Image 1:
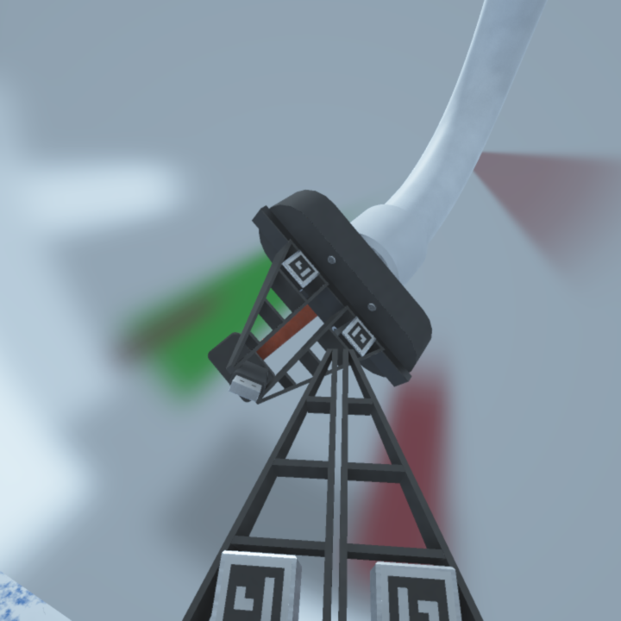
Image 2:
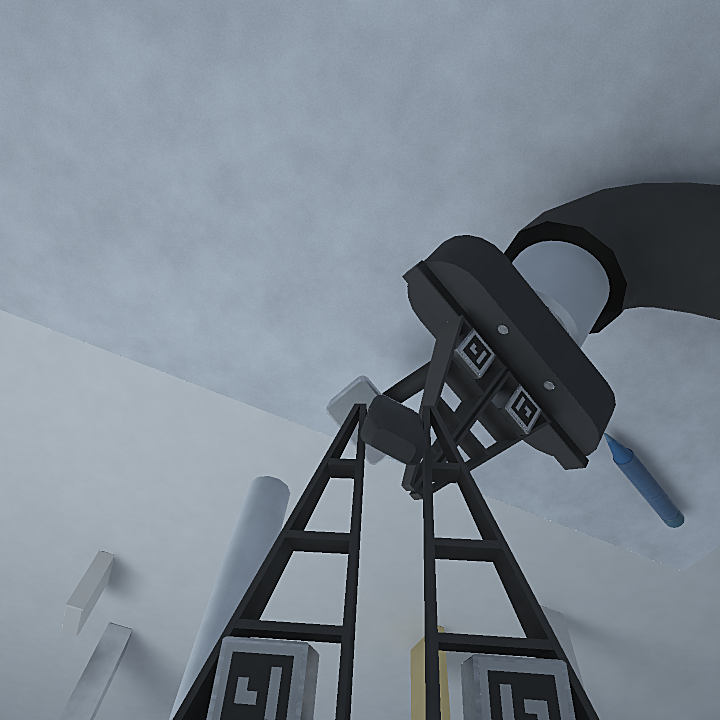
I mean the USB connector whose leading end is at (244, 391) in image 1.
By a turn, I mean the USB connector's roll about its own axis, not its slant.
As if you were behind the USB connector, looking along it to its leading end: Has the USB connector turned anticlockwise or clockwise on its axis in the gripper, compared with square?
clockwise
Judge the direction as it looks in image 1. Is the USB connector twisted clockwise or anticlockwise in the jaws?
anticlockwise
